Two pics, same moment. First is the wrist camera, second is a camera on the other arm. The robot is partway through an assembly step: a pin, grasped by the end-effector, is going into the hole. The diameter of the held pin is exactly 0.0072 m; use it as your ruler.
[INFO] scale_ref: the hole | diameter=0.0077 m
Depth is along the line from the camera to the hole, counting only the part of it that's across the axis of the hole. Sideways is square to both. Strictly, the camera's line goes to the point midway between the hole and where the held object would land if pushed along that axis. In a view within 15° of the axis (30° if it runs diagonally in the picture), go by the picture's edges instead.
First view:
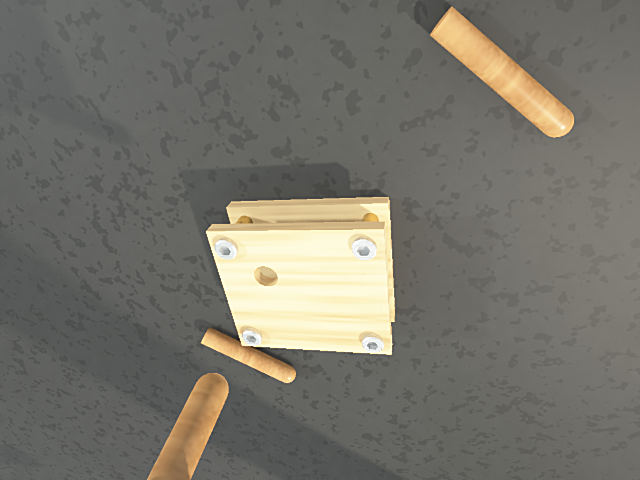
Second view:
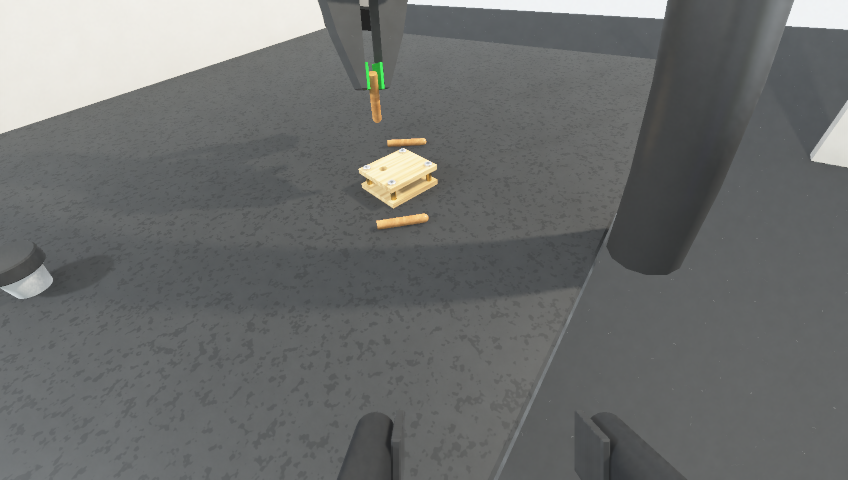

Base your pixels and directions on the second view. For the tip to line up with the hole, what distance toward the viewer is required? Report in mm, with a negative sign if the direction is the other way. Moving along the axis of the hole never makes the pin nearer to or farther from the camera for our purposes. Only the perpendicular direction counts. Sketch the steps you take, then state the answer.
The second view: tip at (377, 122), hole at (383, 168)
The first view: tip at (218, 375), hole at (265, 276)
Let g be the gap along the axis, d the offset away from the second view's camera, and s the offset to the right in the second view
s ≈ 1.0 mm
In the second view it looks 37.7 mm out along the axis: 0.87 g + 0.5 d = 37.7
In the first view it looks 24.0 mm out along the axis: 0.67 g - 0.75 d - 0.01 s = 24.0
Solving: g = 40.8 mm, d = 4.4 mm
Answer: 4.4
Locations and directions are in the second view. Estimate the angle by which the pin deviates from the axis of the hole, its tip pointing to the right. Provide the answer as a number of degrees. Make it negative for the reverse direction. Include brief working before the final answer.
Tip at (377, 122)
30 mm back along its center line: (373, 87)
If it were straight, that would be at (372, 84)
The difference has a component of 1.2 px to the right
At about 1.32 px/mm, that's 1.2 / 1.32 = 0.9 mm
Its tail end leans asin(0.9 / 30) = 2° that way, so its tip points to the left
Answer: -2
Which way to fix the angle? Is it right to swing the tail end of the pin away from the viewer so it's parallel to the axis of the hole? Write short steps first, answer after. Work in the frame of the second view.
If it were straight, the pin would be seen about 67° from end-on
It's seen about 56° from end-on
Its tail end leans 67 - 56 = 11° toward the viewer, so its tip points away from the viewer
Answer: Yes
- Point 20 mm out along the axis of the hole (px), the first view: (242, 320)
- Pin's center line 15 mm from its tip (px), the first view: (185, 443)
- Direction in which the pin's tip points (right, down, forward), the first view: [0.25, -0.68, 0.69]
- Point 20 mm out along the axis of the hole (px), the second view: (380, 148)
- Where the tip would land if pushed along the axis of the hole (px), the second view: (383, 166)
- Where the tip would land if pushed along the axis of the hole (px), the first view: (273, 268)
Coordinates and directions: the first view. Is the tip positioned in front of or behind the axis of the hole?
In front
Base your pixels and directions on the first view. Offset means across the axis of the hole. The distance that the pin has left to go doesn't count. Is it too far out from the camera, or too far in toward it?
Too far in toward the camera, 4.4 mm.
